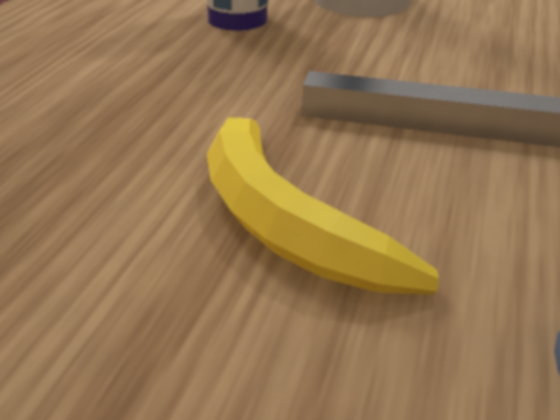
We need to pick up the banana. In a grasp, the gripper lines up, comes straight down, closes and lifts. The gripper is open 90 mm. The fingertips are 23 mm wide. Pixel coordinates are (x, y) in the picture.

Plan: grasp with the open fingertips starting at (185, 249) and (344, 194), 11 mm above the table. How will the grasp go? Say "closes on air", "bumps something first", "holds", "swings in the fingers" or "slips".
holds
